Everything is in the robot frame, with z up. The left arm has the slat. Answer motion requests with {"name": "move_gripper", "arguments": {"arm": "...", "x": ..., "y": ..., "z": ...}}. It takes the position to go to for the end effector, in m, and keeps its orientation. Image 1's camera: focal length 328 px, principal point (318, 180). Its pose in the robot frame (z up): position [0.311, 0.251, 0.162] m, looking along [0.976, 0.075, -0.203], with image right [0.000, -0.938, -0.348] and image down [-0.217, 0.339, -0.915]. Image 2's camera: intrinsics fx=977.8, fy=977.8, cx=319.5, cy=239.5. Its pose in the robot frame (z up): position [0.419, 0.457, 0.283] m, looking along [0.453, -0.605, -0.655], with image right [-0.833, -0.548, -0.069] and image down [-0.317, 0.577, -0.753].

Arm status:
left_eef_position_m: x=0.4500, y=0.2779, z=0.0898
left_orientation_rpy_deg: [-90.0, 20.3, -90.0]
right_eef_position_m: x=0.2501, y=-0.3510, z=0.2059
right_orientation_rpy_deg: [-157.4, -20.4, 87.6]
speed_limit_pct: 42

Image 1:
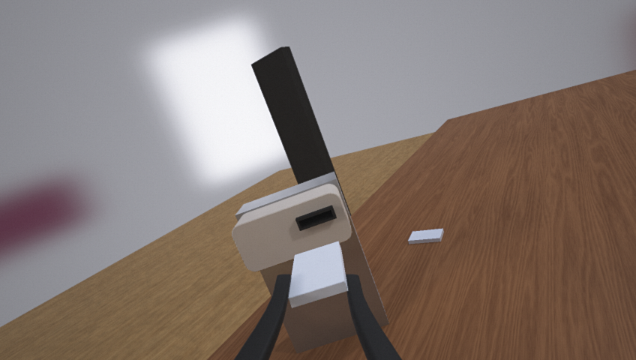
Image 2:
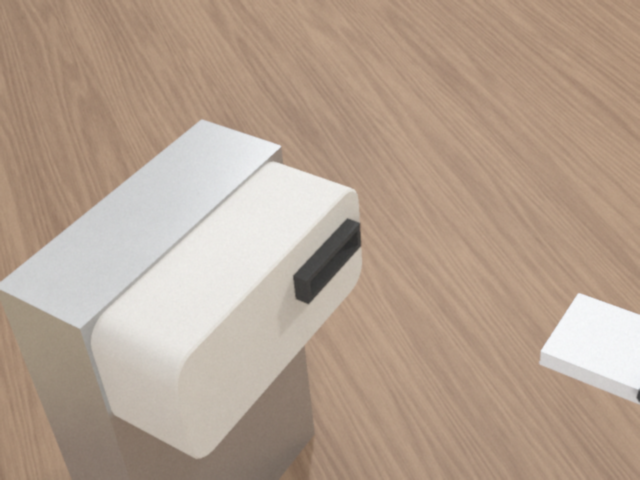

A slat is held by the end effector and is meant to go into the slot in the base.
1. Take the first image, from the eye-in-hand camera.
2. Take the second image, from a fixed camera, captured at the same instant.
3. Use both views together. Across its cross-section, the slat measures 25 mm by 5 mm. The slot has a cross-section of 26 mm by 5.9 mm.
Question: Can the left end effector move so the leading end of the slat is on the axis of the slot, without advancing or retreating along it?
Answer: {"name": "move_gripper", "arguments": {"arm": "left", "x": 0.4500, "y": 0.2812, "z": 0.0851}}
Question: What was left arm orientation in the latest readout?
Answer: [-90.0, 20.3, -90.0]
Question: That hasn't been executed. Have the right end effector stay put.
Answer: {"name": "move_gripper", "arguments": {"arm": "right", "x": 0.2501, "y": -0.3510, "z": 0.2059}}
